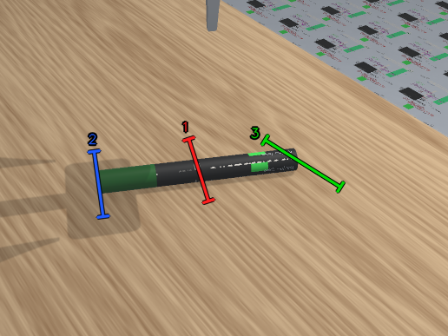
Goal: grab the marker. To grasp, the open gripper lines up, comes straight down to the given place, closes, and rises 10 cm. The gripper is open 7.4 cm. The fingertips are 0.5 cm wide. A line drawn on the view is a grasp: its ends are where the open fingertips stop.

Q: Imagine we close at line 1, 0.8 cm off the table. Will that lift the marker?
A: Yes
